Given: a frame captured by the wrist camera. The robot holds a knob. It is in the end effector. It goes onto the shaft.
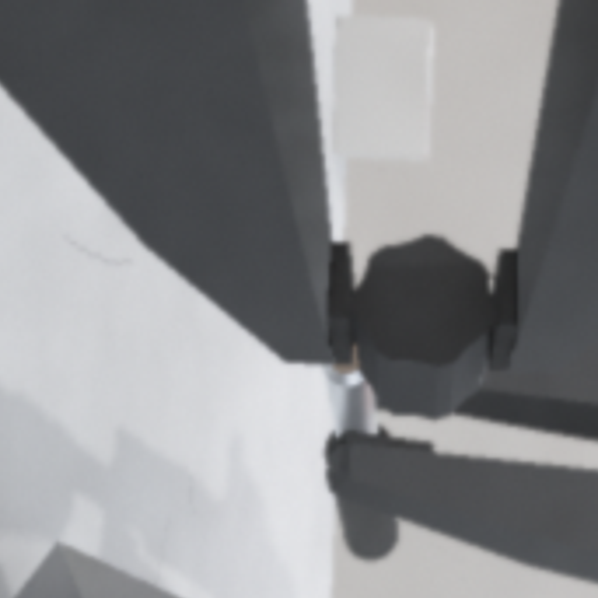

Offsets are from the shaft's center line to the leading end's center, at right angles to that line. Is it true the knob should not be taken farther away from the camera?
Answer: No
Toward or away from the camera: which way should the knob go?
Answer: Away from the camera
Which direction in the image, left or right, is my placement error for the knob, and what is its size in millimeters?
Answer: Right, 10.7 mm
